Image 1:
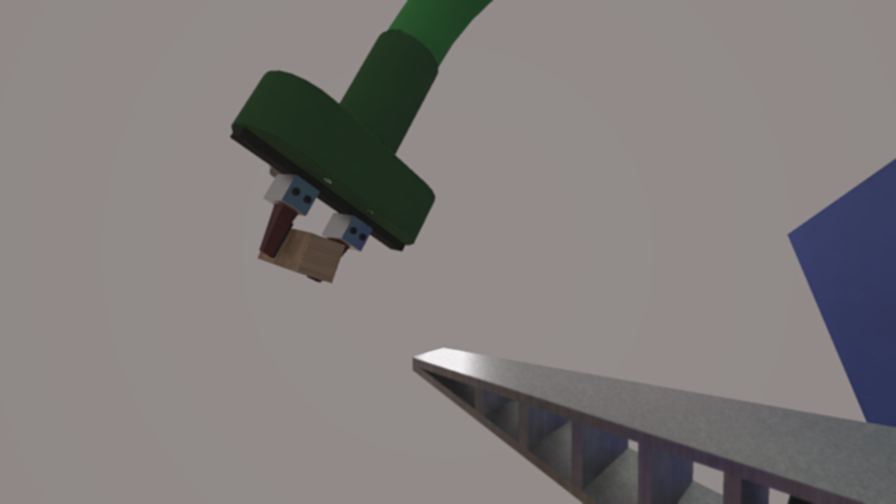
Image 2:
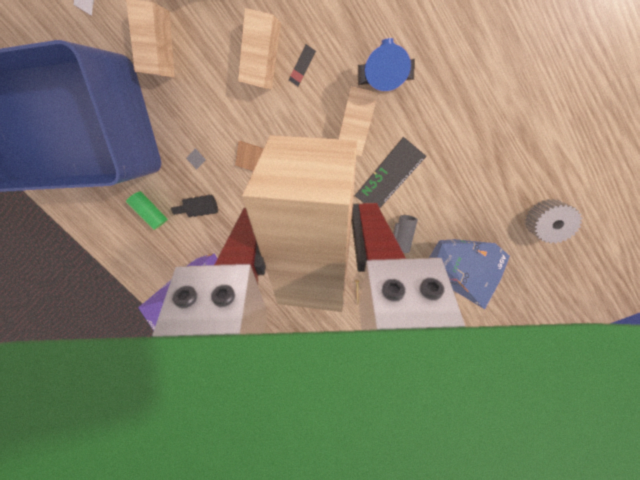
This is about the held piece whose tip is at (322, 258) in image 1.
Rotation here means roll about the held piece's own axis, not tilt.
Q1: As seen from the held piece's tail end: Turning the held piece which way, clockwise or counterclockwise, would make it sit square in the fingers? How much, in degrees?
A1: 10 deg counterclockwise
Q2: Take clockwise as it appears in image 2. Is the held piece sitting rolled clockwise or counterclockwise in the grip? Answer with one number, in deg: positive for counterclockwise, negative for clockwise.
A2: -10
